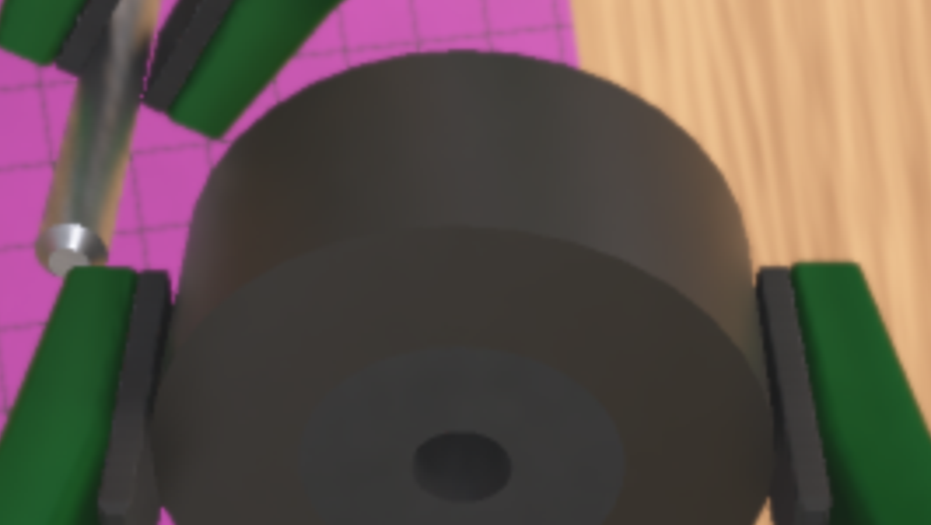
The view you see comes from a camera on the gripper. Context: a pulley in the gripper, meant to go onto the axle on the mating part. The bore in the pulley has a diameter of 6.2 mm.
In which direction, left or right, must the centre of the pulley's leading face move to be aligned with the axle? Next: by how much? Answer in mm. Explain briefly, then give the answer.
Leading end at (467, 275), axle at (69, 264)
Gap along the axis ≈ 0.5 mm
Pushed straight on, it lands at (467, 271)
Its miss has a component of 396.6 px right
Scale that way ≈ 14.8 px/mm
Offset = 396.6 / 14.8 = 26.8 mm
Final answer: 26.8 mm left
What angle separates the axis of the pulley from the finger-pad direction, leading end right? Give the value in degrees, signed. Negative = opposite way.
+1
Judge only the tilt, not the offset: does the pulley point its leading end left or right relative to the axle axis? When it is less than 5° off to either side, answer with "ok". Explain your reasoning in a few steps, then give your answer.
Leading end at (467, 275)
10 mm back along its center line: (464, 377)
If it were straight, that would be at (467, 377)
The difference has a component of 2.8 px left
At about 15.54 px/mm, that's 2.8 / 15.54 = 0.2 mm
Its tail end leans asin(0.2 / 10) = 1° that way, so its leading end points right
Final answer: ok
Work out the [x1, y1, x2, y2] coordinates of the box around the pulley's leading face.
[186, 44, 749, 470]
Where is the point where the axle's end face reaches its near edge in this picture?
(69, 248)
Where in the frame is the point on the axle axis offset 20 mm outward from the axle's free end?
(20, 477)
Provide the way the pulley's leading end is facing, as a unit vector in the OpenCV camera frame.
[0.02, -0.64, 0.77]
